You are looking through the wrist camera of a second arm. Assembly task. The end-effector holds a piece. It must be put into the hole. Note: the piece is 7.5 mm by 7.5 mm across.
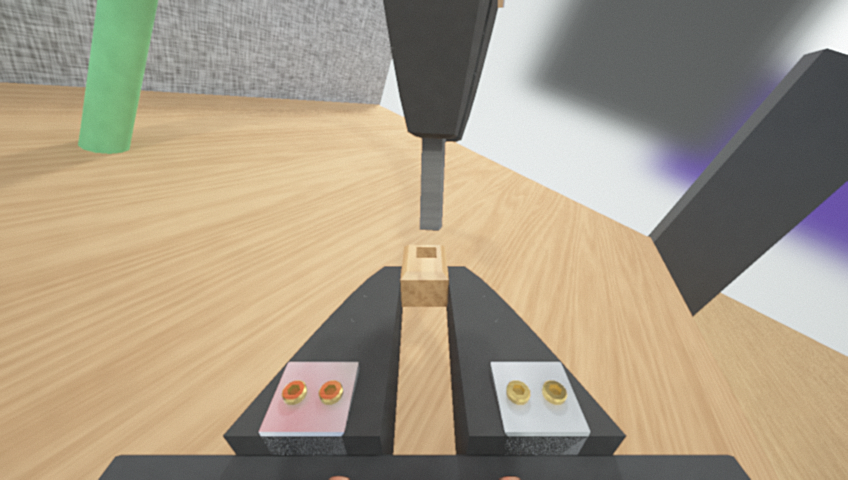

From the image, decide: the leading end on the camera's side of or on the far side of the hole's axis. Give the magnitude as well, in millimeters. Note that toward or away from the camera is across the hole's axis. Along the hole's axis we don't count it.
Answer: camera's side, 1 mm
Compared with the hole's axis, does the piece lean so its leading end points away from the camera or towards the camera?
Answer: towards
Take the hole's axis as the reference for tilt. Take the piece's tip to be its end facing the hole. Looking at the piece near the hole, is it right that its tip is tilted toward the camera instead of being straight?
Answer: Yes
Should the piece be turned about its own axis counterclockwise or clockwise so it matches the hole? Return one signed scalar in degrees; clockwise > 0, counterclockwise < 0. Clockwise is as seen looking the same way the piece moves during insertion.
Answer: -13
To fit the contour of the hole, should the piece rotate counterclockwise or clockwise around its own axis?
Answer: counterclockwise
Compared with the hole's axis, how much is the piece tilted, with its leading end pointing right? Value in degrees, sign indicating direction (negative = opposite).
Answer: -1
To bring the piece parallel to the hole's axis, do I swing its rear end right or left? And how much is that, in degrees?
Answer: left, 1°
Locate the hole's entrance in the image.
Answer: [426, 252]
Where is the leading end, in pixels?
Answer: [431, 228]
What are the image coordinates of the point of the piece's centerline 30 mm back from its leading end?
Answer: [433, 147]
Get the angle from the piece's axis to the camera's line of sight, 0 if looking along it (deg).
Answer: 79°
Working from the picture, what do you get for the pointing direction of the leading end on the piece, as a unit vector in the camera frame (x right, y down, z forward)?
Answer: [-0.03, 0.97, 0.23]
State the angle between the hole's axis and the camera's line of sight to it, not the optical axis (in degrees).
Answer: 56°
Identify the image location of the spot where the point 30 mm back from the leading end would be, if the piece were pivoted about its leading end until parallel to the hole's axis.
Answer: [432, 150]
